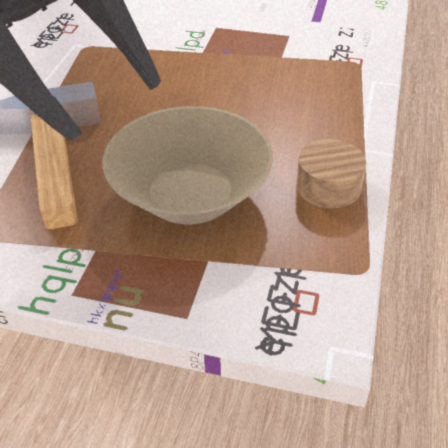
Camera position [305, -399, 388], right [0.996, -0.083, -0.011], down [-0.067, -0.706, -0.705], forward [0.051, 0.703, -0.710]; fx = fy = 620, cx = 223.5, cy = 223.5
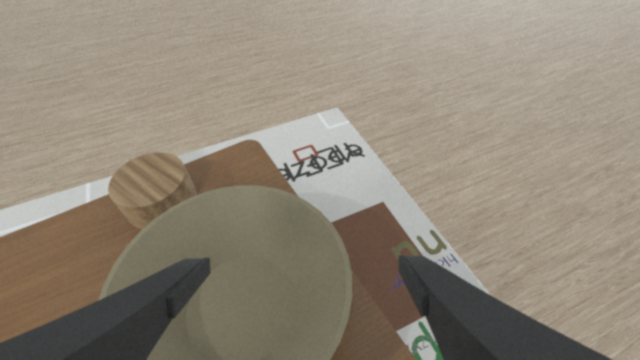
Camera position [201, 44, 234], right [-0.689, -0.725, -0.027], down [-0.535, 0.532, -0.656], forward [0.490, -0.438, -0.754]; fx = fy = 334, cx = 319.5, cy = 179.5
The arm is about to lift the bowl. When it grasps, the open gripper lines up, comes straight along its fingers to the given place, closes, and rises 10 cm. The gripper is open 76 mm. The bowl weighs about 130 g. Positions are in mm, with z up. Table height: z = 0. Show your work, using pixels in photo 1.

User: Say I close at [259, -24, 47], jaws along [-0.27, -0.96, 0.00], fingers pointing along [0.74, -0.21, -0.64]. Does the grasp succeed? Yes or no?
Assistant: Open fingertips: [120, 230] and [147, 168]
Their height above the table: 47 mm
Way in: clear.
The fingers overlap it by 1 mm from their tips.
They meet a corner or a slope.
That's too steep for friction to hold.
Answer: No
